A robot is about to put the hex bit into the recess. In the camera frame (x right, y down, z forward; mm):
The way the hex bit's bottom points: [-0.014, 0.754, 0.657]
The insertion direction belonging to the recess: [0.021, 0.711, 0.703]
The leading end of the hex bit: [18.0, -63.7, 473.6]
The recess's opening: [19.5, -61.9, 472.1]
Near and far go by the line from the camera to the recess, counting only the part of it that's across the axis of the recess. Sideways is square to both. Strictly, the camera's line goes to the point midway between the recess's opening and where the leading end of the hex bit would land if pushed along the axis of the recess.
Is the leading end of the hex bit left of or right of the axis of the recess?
Left
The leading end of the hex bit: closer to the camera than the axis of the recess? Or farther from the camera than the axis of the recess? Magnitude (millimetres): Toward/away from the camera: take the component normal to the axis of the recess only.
Farther, 2.2 mm
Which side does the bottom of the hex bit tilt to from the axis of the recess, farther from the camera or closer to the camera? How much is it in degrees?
Closer, 4°
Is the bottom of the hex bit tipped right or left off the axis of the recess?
Left
